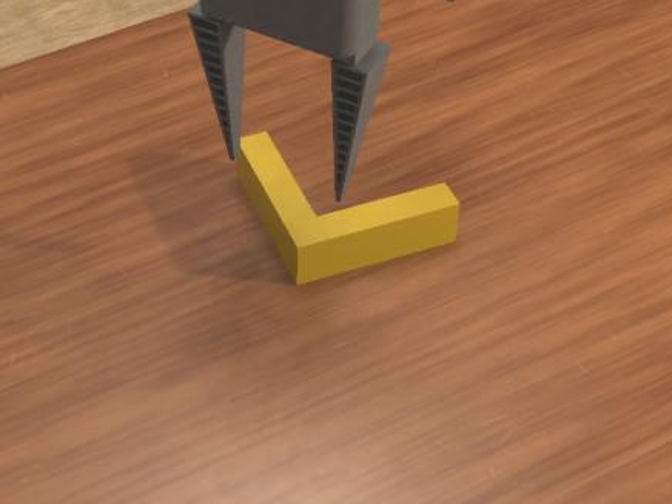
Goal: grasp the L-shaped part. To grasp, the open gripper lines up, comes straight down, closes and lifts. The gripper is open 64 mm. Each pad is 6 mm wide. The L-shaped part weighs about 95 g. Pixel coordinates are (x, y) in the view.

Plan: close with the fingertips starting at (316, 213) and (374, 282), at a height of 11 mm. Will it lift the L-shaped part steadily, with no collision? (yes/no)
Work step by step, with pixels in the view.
Way in: clear.
The fingers overlap it by 19 mm from their tips.
Width at the pads: 20 mm
Once gripped, the pads press on it about 5° from head-on.
Weight: about 95 g
Center of mass: (327, 216), 23 mm horizontally from the middle of where it's gripped
The pads can hold that.
Answer: yes
